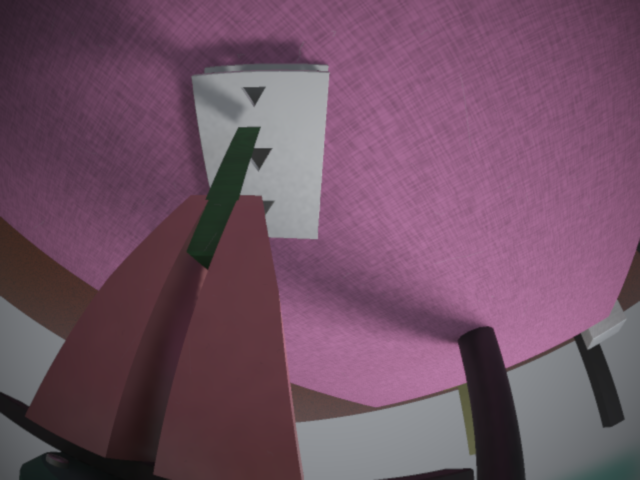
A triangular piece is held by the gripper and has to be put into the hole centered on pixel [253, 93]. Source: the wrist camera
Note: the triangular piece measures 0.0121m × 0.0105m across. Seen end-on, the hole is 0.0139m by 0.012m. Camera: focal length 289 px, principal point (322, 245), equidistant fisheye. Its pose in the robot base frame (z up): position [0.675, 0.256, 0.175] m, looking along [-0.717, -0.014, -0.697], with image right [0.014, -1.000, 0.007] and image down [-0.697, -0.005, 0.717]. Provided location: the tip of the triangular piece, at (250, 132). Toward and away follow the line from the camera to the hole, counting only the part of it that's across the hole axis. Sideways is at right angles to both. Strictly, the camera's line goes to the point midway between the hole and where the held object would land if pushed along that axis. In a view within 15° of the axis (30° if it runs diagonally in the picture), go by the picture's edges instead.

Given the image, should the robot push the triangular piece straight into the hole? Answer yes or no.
No. Swing the triangular piece's rear end 2.4° left, pivoting on its tip. Shift the triangular piece 9.3 mm left and 15.1 mm toward the camera. Then slide it straight in.
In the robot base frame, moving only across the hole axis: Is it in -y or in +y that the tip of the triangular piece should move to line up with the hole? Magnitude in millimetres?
1.1 mm -y
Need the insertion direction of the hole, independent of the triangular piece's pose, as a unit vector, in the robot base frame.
[0.00, 0.00, -1.00]
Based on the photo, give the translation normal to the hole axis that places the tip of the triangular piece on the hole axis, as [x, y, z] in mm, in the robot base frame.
[17.7, -1.1, 0.0]
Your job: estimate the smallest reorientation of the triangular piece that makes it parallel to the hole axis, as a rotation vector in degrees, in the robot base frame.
[-3, 0, 0]
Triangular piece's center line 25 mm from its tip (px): (241, 154)
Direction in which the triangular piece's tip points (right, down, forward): [-0.05, -0.72, 0.69]
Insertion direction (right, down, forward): [-0.01, -0.72, 0.70]
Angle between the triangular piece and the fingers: 3.9°
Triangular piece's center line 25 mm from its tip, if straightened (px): (239, 154)
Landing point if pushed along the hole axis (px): (254, 123)
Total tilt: 2.7°
